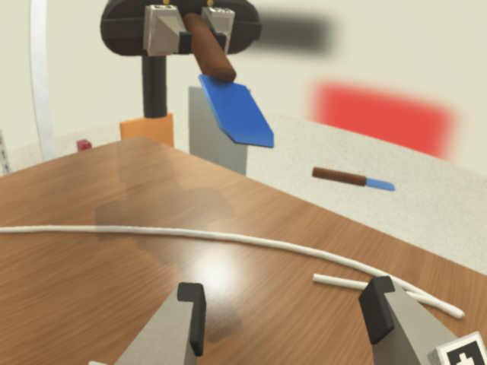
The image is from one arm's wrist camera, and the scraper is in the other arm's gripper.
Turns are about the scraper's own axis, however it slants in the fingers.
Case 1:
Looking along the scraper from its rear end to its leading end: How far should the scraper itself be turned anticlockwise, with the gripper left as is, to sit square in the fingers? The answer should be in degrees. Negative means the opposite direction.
-16
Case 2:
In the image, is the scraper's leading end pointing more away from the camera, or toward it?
Toward
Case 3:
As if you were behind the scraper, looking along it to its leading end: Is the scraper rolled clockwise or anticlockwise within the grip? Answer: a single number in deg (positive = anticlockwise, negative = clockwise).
16
